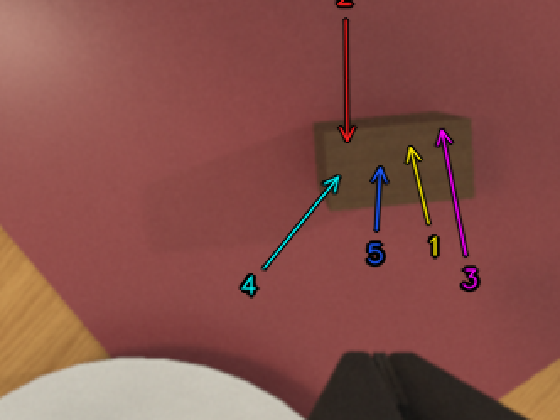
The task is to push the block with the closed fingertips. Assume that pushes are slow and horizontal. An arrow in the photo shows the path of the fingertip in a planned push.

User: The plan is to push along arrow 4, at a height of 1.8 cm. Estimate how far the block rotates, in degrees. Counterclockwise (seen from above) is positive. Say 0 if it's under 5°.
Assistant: -17
